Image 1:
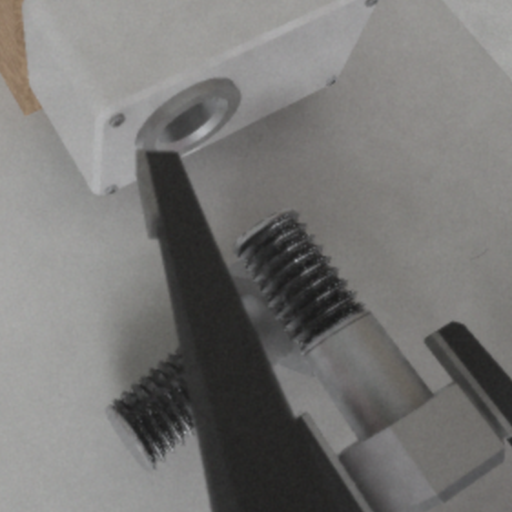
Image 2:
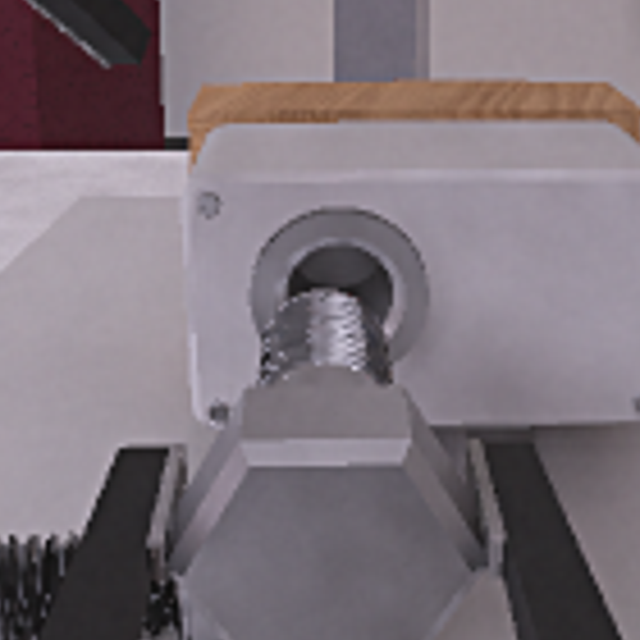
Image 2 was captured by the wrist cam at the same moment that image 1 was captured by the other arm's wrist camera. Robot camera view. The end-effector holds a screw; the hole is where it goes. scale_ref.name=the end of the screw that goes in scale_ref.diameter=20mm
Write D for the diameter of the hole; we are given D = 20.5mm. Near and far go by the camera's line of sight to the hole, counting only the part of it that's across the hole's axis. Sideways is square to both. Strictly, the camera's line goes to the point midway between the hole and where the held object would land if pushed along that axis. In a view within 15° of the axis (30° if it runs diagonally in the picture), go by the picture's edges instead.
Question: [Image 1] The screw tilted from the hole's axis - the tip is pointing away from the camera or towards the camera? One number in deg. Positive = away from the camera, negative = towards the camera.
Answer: 0
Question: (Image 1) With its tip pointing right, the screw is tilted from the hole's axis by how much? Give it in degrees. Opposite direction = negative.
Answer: 0
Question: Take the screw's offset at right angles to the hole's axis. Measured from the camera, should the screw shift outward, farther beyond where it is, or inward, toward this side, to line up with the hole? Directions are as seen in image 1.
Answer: Outward
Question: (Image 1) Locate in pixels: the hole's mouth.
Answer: (192, 126)
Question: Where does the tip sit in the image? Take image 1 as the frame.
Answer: (262, 229)
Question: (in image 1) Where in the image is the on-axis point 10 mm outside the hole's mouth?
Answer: (211, 153)
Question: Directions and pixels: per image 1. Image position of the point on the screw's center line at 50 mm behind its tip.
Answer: (395, 417)
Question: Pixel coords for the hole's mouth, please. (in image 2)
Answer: (339, 299)
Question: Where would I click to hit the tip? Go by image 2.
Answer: (324, 346)
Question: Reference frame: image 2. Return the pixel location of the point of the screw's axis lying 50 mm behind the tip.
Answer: (326, 504)
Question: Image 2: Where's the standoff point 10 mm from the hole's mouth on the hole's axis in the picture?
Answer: (340, 318)
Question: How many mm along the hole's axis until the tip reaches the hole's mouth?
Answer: 36.4 mm
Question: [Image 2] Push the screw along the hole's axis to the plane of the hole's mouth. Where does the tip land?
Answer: (323, 271)
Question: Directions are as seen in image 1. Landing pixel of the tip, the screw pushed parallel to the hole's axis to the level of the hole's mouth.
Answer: (185, 120)
